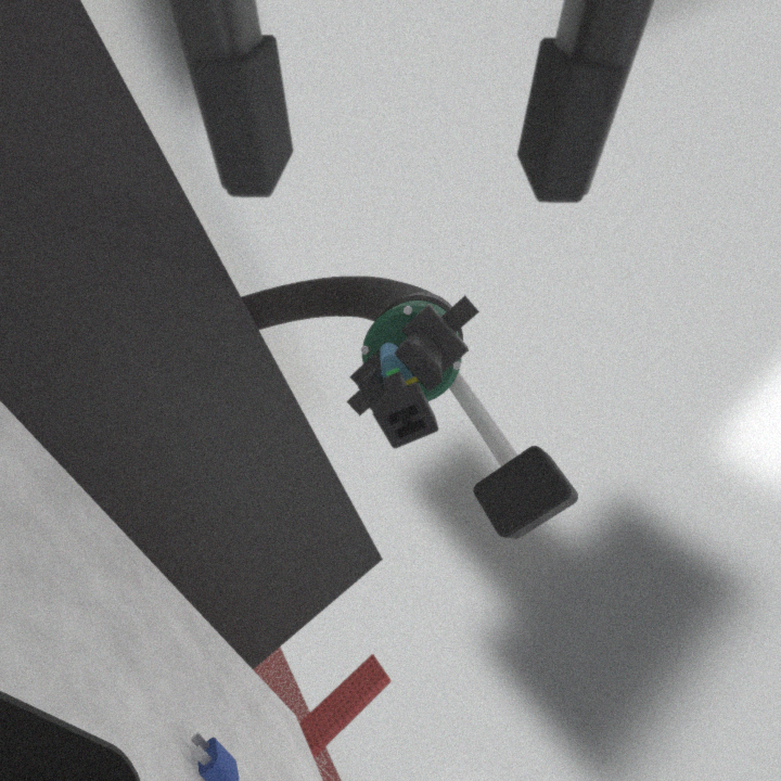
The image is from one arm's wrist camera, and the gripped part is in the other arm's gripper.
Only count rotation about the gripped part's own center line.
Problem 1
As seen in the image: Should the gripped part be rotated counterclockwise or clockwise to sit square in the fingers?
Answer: Counterclockwise

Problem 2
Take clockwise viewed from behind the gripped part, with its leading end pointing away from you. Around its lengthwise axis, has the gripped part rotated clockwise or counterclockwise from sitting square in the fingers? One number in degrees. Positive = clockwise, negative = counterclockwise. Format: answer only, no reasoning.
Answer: -17.7
